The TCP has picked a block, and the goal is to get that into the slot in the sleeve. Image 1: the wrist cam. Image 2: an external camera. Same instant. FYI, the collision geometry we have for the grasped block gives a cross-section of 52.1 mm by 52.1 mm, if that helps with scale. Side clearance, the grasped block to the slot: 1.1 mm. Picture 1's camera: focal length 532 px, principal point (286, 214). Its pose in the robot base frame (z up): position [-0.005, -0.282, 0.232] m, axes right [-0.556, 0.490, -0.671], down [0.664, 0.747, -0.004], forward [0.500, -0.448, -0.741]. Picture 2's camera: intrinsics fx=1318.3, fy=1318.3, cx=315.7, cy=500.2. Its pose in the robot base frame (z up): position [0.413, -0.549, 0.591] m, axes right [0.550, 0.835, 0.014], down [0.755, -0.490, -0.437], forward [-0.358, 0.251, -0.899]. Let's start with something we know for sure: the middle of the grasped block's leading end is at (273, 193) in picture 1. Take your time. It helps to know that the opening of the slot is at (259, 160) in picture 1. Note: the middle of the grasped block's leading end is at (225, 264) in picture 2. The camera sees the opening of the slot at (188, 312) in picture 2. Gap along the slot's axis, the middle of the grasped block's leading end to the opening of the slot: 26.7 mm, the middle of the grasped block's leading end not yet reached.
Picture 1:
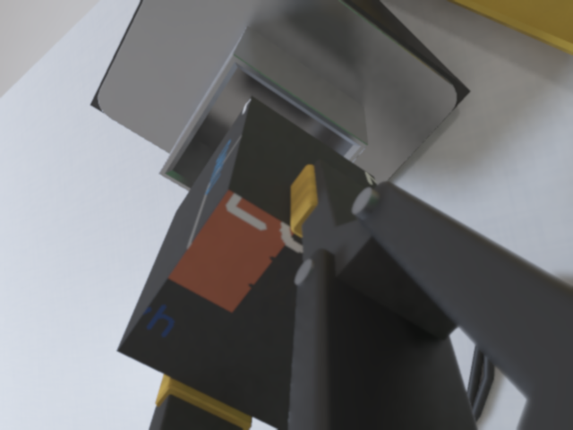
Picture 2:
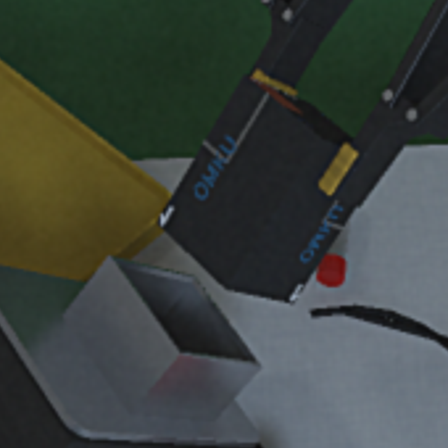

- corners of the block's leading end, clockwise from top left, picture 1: (251, 95), (374, 176), (291, 277), (176, 210)

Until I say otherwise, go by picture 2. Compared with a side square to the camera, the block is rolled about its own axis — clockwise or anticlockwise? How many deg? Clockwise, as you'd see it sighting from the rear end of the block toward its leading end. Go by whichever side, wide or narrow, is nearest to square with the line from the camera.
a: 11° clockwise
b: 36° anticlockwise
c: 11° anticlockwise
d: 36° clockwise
d
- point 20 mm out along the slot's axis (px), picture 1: (253, 185)

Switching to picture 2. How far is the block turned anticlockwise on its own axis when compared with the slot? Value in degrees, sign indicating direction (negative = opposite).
0
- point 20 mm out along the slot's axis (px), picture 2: (214, 280)
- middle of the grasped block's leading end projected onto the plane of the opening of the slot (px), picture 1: (279, 159)
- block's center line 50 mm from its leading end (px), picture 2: (283, 172)

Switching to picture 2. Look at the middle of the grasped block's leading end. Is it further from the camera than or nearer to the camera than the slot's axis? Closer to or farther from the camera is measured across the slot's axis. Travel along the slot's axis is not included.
further

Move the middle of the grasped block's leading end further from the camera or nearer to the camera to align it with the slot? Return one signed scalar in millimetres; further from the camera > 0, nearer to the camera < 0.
-8.4

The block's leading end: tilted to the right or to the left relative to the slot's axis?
right
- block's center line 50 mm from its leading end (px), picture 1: (268, 267)
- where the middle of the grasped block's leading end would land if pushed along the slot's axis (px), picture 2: (190, 305)
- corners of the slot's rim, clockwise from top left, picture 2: (119, 262), (194, 279), (253, 359), (181, 348)
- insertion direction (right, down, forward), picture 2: [-0.63, 0.66, 0.41]

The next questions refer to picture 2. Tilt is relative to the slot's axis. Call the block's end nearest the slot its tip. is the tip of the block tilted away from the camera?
no
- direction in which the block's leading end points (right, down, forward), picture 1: [0.00, -0.45, 0.89]
